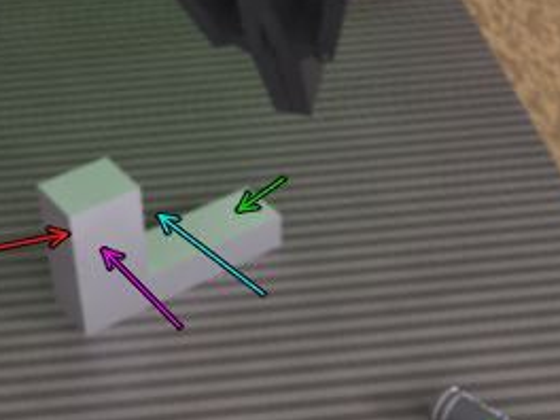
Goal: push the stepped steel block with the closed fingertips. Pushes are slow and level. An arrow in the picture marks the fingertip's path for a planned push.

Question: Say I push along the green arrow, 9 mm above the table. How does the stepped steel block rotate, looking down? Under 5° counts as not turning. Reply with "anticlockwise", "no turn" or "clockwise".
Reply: no turn
